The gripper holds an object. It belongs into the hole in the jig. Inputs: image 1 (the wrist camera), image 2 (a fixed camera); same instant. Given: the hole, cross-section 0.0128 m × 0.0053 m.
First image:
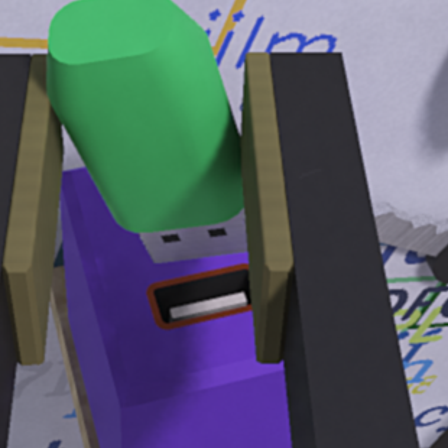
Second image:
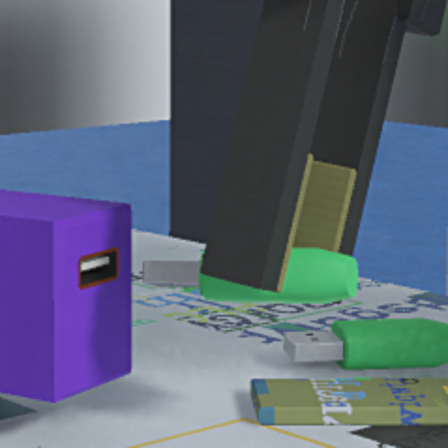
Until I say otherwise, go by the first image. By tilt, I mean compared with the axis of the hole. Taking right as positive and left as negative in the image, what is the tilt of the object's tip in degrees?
14°
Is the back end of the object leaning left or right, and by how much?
Left, 14°
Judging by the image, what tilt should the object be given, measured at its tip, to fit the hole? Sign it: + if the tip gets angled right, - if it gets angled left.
-14°
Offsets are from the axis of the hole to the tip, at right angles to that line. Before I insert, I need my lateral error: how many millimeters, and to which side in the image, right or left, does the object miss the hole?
1.0 mm, left
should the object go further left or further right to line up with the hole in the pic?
further right
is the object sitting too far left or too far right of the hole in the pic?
too far left
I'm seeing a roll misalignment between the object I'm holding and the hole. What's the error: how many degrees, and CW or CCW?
15° CW
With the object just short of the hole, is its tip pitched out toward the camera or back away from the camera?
Back away from the camera
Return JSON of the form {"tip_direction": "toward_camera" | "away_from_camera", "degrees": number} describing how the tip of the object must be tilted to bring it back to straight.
{"tip_direction": "toward_camera", "degrees": 9}
